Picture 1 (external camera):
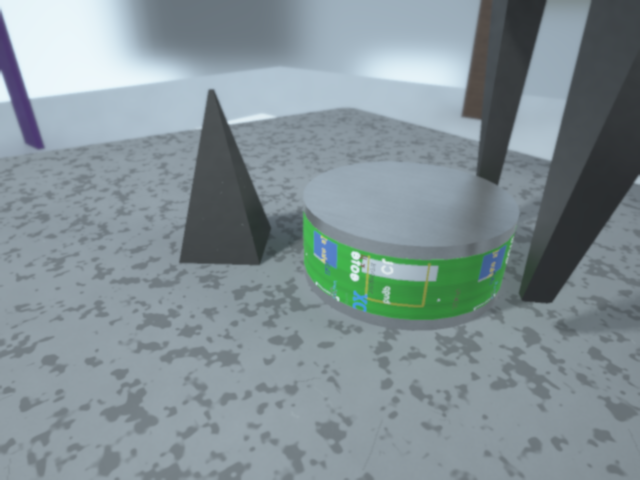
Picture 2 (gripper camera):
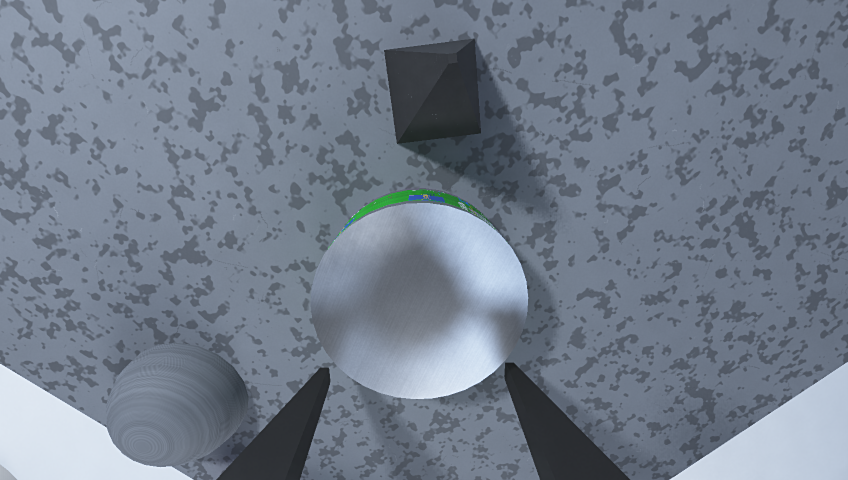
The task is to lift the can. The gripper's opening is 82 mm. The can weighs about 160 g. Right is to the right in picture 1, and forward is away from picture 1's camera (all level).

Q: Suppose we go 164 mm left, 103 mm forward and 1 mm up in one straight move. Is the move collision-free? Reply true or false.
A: false
